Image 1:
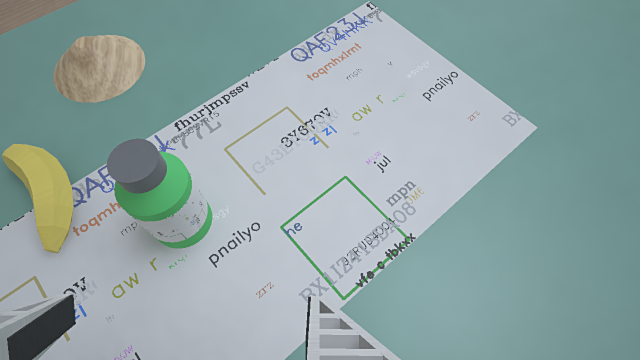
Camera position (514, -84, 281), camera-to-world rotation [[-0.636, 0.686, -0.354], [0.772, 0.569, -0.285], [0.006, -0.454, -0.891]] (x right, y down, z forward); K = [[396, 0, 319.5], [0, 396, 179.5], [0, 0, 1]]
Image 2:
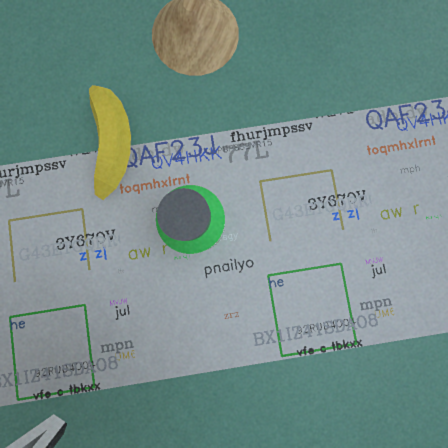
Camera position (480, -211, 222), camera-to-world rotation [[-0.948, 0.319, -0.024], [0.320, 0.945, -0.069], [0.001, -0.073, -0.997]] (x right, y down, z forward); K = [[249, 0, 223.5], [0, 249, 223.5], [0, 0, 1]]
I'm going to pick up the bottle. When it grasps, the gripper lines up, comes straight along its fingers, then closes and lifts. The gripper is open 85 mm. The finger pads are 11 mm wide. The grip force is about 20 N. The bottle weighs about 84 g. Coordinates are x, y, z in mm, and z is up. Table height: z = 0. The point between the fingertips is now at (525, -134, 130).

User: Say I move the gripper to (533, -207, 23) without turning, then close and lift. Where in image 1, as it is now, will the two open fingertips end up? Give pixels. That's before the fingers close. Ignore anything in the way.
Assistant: (89, 272) and (219, 273)

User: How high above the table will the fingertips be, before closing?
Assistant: 23 mm

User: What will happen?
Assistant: The fingers miss it, and close on air.
